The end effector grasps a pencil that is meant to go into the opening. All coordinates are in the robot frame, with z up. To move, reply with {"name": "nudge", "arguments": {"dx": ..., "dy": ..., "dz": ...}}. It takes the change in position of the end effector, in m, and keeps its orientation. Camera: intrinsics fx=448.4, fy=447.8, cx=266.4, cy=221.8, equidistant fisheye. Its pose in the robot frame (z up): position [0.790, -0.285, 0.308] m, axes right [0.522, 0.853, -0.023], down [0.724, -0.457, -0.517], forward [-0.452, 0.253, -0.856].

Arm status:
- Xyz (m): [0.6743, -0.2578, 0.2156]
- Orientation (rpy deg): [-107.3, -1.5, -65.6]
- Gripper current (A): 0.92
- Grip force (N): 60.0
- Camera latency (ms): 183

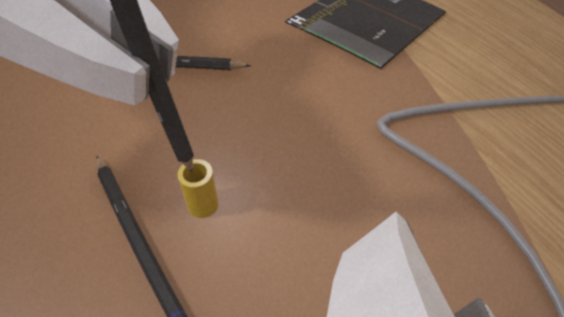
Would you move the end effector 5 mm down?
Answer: {"name": "nudge", "arguments": {"dx": 0.0000, "dy": 0.0000, "dz": -0.0050}}

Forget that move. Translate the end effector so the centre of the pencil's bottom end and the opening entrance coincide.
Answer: {"name": "nudge", "arguments": {"dx": -0.0037, "dy": 0.0022, "dz": -0.0066}}
